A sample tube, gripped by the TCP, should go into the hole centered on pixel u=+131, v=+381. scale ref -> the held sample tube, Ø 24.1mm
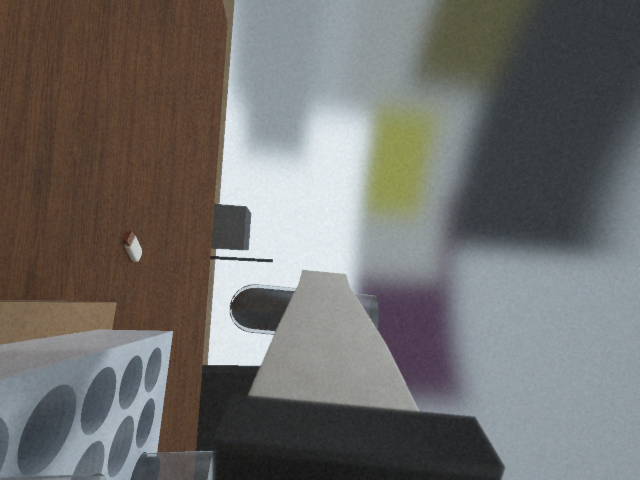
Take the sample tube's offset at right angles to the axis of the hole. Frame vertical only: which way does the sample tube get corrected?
Toward the bottom

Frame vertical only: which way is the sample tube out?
Toward the top

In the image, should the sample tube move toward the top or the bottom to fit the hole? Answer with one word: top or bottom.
bottom

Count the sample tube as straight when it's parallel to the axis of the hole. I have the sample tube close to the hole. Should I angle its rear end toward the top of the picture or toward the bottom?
Top

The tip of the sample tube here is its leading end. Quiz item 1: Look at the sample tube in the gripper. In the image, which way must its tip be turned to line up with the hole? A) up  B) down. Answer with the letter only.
B

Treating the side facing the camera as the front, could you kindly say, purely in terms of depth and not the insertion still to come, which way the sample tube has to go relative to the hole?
Toward the back

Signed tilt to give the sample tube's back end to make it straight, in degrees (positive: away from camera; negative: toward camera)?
+6.6°

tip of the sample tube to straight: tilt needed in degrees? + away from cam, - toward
-6.6°
